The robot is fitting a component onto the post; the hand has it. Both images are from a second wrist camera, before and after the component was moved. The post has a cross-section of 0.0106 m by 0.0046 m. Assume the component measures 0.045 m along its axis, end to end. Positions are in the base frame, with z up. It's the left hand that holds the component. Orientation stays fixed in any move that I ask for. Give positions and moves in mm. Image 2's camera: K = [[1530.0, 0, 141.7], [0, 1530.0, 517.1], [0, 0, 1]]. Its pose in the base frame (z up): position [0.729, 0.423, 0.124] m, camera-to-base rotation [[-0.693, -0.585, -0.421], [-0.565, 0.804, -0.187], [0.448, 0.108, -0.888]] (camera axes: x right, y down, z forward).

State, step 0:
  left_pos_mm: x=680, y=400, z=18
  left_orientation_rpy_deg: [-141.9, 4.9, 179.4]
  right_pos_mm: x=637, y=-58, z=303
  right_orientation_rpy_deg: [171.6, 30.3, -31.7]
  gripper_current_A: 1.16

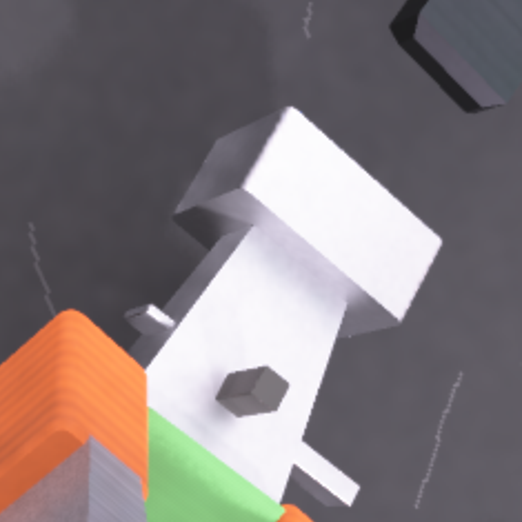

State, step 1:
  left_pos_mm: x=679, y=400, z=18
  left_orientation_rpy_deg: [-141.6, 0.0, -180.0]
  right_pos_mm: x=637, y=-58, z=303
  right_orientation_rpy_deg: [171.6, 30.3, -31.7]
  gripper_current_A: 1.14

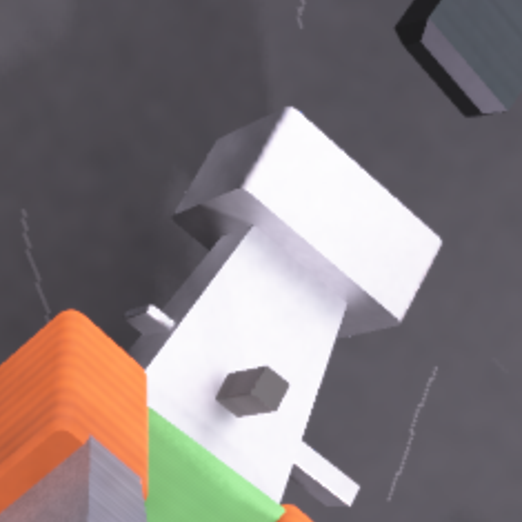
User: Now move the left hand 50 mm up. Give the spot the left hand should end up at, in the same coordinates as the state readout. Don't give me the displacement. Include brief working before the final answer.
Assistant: Now at x=679, y=400, z=18
Move by x=0, y=0, z=50
x: 679 + 0 = 679
y: 400 + 0 = 400
z: 18 + 50 = 68
=> x=679, y=400, z=68
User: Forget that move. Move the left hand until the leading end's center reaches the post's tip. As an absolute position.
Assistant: x=678, y=388, z=23
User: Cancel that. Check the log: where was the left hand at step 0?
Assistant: x=680, y=400, z=18
